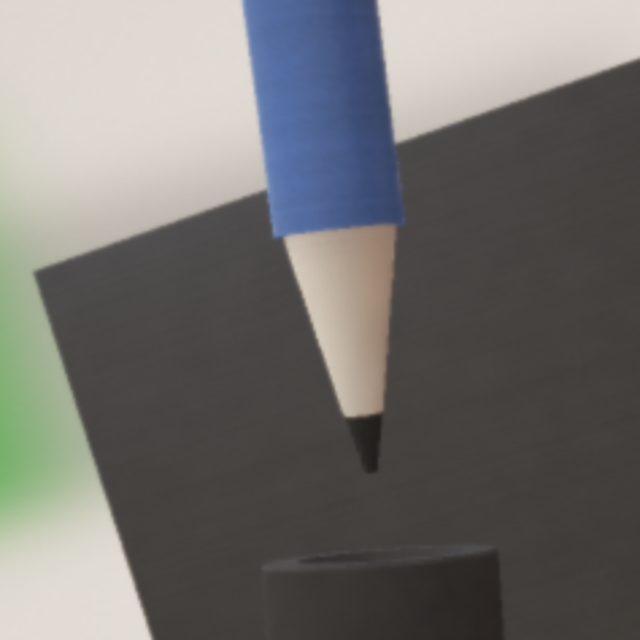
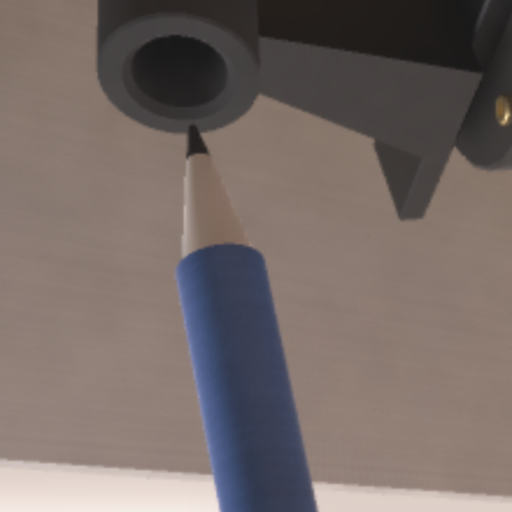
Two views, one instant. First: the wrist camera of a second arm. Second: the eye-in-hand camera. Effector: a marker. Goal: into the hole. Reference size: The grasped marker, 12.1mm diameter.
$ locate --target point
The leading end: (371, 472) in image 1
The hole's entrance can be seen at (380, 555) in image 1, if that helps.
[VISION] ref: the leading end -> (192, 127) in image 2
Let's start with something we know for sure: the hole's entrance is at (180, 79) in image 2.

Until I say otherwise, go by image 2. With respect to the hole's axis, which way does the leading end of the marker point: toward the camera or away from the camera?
toward
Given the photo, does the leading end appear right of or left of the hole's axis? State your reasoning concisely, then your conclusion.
Leading end at (192, 127), hole at (180, 79)
Gap along the axis ≈ 8.1 mm
Pushed straight in, it lands at (191, 82)
Its miss has a component of 11.0 px right
Scale that way ≈ 7.17 px/mm
Offset = 11.0 / 7.17 = 1.5 mm
So: right
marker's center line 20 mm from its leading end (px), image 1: (343, 261)
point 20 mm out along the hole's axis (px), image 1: (365, 349)
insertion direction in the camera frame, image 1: [0.07, 1.00, 0.02]
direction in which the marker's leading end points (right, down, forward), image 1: [0.11, 0.98, 0.17]
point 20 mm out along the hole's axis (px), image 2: (182, 193)
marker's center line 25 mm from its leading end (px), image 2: (223, 283)
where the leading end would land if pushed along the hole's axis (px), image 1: (377, 556)
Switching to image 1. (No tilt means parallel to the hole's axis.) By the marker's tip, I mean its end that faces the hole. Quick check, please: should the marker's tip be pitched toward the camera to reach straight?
Yes
